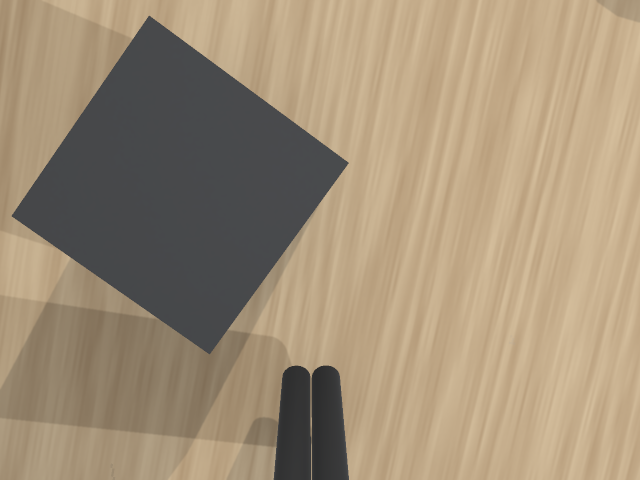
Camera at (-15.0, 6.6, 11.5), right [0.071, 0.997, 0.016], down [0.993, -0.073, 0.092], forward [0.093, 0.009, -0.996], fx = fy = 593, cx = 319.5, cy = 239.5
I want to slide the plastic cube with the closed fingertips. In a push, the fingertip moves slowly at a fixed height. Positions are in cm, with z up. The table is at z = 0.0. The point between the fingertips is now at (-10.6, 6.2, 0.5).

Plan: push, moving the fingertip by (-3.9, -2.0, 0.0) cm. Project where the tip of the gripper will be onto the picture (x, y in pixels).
(185, 216)

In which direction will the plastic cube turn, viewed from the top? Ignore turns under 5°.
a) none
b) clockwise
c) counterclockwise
b
